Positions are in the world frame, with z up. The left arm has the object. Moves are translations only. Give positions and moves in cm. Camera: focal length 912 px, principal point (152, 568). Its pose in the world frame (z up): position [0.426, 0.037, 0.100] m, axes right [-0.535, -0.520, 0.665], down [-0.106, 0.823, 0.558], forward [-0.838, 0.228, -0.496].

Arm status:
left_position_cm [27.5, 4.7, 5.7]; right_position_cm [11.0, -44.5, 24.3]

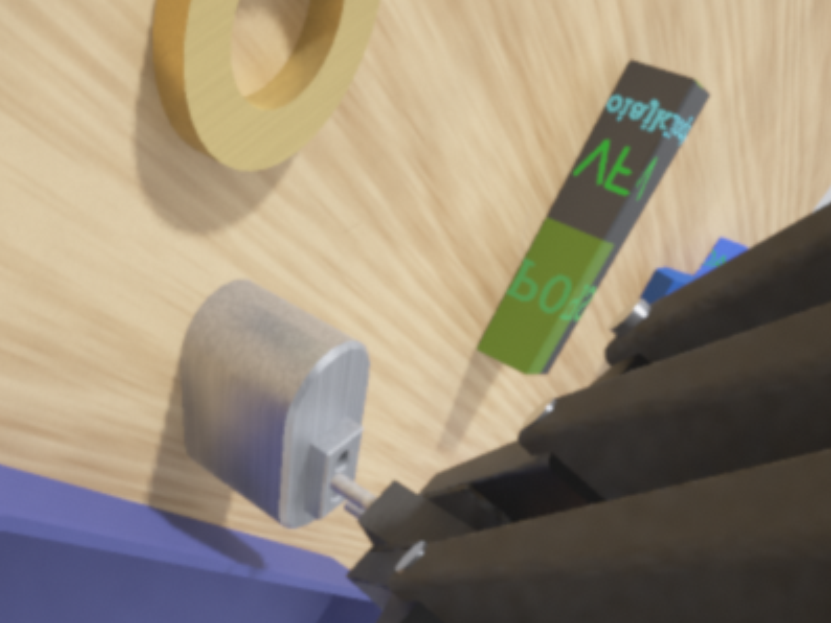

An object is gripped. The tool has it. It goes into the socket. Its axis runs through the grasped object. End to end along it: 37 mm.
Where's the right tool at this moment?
[11.0, -44.5, 24.3]

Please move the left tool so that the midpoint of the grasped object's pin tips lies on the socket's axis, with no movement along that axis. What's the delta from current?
[-0.7, -0.2, 0.0]
